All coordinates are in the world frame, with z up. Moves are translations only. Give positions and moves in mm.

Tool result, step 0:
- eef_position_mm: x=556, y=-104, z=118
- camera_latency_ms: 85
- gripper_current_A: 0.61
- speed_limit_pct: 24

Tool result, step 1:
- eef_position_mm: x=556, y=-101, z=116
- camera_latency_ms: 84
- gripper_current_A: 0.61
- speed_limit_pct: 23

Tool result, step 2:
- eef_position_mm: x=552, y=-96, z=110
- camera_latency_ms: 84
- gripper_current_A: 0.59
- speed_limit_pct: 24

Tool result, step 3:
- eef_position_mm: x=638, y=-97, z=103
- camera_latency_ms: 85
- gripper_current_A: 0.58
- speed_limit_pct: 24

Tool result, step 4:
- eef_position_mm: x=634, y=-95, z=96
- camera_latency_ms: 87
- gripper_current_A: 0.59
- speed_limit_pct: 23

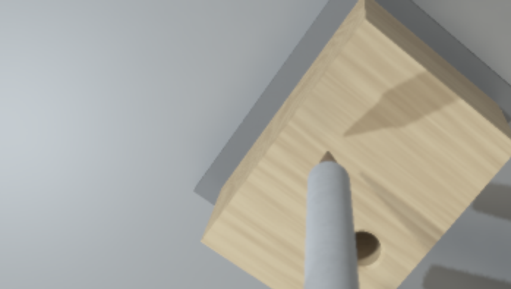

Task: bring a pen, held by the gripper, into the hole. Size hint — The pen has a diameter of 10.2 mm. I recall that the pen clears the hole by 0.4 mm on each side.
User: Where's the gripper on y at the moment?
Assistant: -95 mm
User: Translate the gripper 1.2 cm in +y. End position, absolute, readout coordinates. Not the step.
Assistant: x=634, y=-83, z=96
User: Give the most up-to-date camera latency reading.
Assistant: 87 ms
